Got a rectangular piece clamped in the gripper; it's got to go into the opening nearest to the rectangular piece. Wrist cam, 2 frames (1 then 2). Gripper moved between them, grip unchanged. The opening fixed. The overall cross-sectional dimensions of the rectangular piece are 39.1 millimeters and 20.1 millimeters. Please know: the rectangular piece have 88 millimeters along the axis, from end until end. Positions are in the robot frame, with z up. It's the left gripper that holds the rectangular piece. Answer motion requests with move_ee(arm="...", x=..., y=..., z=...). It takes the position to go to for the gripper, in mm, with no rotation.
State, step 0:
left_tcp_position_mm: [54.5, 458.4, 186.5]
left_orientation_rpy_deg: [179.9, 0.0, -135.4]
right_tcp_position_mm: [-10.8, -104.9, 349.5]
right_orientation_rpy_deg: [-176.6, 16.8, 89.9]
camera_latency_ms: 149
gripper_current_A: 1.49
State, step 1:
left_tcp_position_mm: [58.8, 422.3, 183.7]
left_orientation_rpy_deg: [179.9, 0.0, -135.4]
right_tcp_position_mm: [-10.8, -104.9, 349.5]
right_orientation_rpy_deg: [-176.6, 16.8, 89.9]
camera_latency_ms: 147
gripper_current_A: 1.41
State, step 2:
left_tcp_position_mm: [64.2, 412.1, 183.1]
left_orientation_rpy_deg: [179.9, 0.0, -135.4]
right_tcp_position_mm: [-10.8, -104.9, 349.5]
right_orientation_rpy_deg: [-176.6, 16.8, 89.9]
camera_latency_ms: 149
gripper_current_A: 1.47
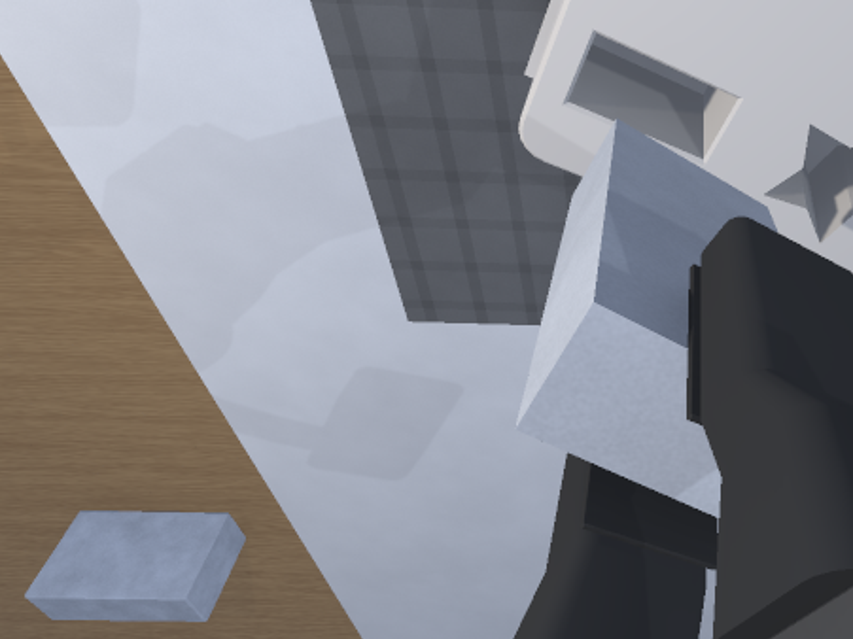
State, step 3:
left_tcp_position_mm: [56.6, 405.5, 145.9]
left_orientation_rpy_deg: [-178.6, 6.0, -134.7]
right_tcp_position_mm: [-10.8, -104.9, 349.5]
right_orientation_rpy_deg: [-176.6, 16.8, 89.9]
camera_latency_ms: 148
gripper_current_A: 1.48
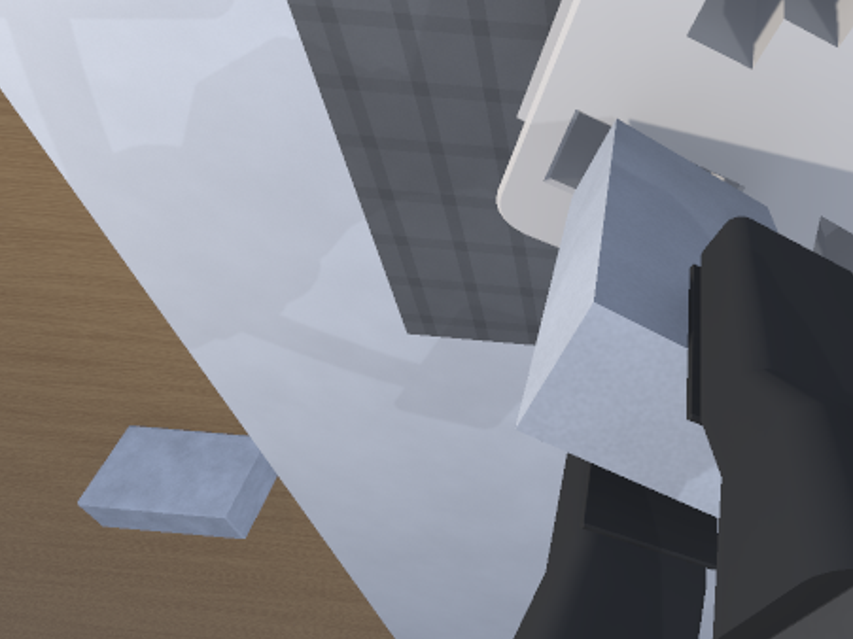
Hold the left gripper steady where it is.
move_ee(arm="left", x=56.6, y=405.5, z=145.9)
